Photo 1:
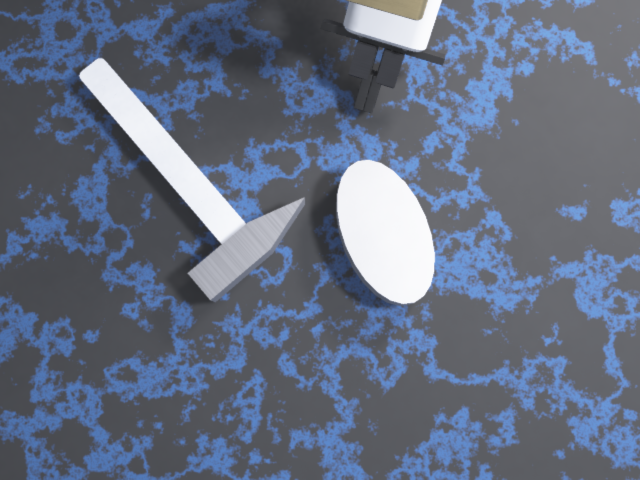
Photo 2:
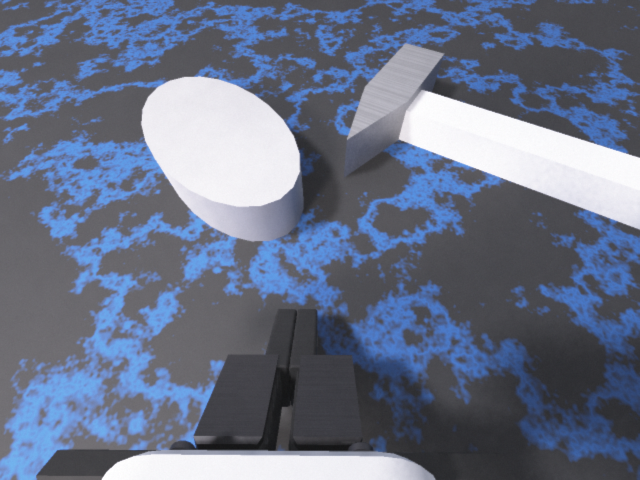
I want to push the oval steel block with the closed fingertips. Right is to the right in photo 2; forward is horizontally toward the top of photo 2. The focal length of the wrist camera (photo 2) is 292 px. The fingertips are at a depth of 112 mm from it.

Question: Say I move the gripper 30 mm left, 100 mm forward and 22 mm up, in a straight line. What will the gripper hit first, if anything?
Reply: The oval steel block
